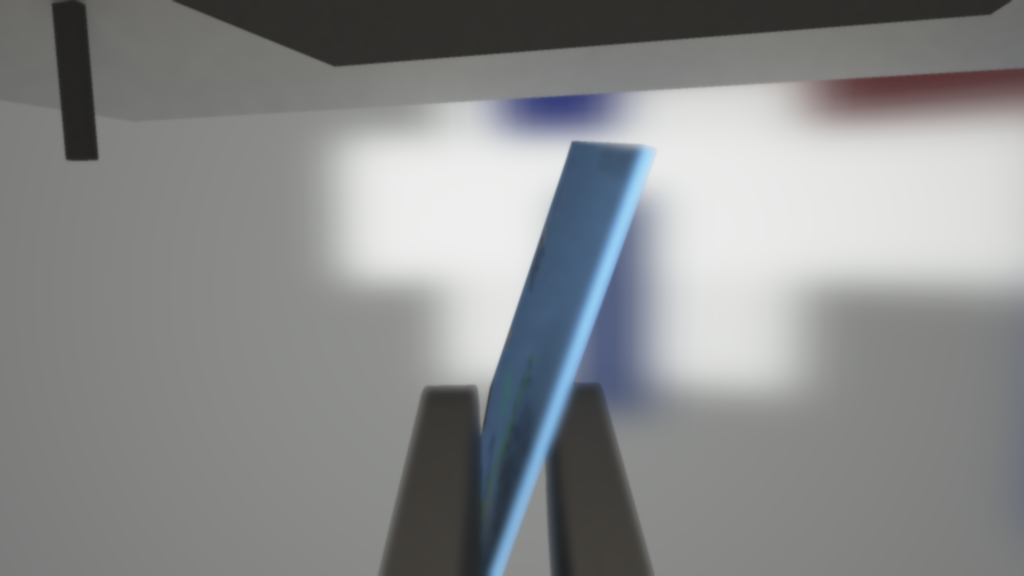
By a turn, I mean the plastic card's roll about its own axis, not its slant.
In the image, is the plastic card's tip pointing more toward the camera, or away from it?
Away
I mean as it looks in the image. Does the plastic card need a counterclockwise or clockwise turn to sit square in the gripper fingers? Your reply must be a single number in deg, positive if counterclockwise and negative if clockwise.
19
